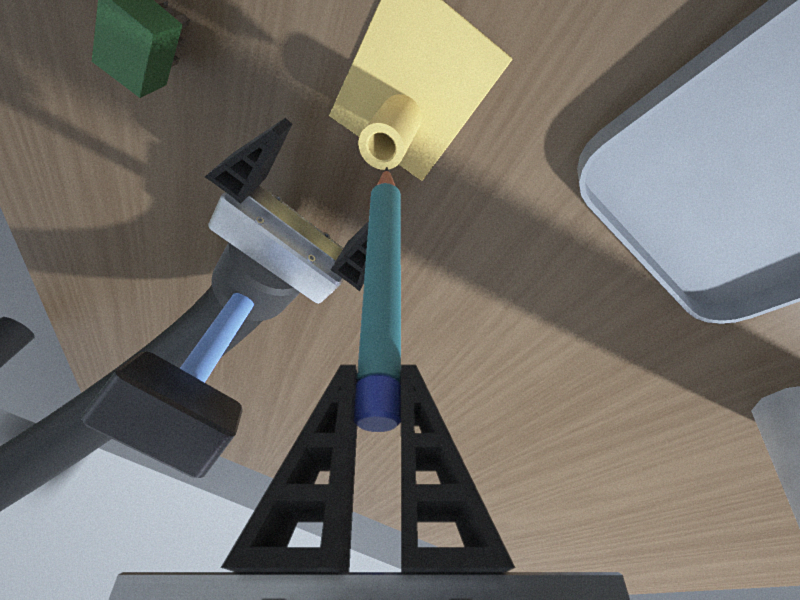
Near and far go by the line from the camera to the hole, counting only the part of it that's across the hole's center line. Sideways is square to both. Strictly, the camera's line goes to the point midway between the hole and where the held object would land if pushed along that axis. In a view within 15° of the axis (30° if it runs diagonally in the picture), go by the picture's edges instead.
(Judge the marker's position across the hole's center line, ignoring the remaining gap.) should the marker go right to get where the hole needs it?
no
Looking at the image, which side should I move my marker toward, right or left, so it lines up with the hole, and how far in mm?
Left, 7 mm
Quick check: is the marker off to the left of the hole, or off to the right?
It's off to the right.
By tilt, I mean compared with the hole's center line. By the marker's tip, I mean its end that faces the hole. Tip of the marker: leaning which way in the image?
Left
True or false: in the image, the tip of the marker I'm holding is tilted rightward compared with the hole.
False
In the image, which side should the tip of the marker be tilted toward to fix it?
Right
